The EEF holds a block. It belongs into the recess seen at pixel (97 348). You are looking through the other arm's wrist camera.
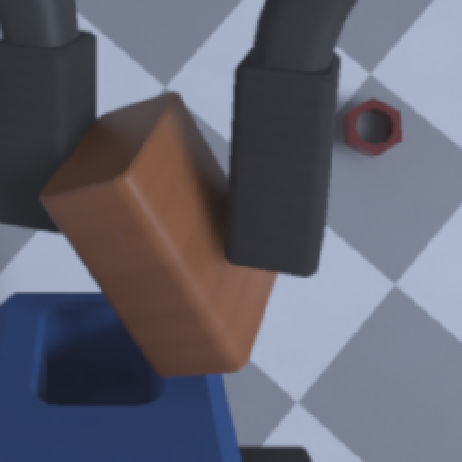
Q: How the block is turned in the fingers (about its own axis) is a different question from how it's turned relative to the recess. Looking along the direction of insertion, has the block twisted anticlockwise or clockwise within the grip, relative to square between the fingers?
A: clockwise

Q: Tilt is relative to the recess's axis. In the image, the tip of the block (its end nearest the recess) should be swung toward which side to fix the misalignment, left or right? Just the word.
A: left

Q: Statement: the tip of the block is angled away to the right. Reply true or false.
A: true

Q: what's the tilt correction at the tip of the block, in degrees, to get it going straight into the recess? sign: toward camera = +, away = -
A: +5°

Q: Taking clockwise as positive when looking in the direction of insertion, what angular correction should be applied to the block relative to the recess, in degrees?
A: -28°

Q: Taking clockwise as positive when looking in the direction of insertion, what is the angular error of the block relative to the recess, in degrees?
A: 28°

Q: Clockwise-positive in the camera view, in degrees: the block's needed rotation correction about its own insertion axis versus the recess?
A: -28°

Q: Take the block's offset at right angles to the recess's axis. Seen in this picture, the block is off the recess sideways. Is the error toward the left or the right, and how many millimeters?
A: Toward the right, 14 mm

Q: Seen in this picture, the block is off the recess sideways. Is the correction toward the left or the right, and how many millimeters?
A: Toward the left, 14 mm
